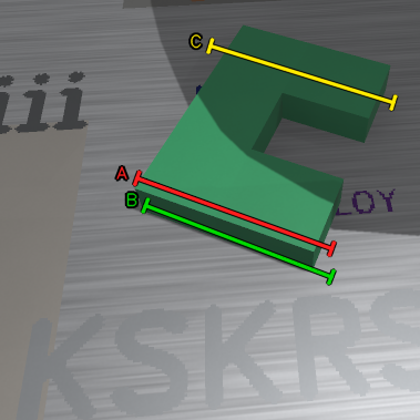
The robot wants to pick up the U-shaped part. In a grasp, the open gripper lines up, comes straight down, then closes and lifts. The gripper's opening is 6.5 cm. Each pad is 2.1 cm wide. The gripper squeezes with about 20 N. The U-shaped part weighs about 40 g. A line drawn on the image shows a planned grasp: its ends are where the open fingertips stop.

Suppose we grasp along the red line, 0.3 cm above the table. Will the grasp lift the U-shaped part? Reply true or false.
true
